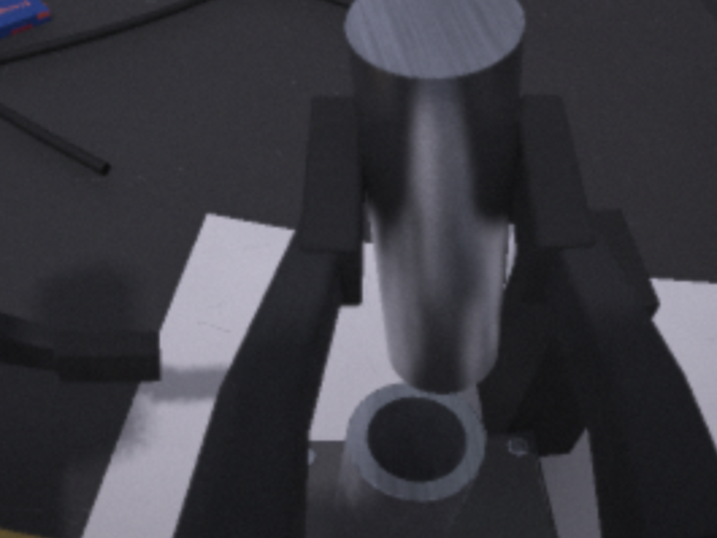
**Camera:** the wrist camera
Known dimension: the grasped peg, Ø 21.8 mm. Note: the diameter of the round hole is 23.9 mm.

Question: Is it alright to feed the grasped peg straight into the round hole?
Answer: Not yet. Tilt the grasped peg's top 8 degrees right and 8 degrees away from the camera, pivoting on its bottom. Then push it straight in.
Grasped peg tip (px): (442, 345)
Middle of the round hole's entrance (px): (417, 438)
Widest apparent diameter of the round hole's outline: 101 px
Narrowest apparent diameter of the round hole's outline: 84 px
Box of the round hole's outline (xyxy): [366, 396, 467, 482]
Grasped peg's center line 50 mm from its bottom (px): (439, 180)
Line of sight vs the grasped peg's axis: 29 degrees
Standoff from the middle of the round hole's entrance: 41 mm
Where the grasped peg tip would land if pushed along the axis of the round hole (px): (413, 439)
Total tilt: 12 degrees
